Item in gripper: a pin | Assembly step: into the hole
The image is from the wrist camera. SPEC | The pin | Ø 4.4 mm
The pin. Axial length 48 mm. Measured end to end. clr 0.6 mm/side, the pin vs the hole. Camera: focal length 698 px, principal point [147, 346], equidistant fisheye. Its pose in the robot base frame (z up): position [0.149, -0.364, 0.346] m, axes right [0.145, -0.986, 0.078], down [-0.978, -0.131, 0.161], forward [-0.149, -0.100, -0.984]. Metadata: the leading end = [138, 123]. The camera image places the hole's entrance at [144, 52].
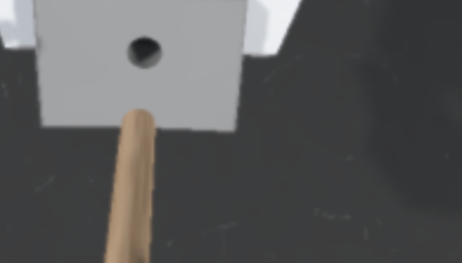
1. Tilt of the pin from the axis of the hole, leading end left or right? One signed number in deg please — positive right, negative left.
0
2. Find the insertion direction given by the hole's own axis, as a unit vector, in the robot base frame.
[0.63, 0.00, -0.78]
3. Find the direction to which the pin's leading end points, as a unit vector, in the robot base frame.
[0.63, 0.00, -0.78]
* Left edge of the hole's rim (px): [126, 51]
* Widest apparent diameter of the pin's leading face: 33 px
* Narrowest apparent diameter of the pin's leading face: 28 px
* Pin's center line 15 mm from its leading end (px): [133, 187]
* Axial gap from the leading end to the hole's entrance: 0.023 m
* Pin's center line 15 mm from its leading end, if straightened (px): [133, 187]
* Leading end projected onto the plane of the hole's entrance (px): [144, 52]
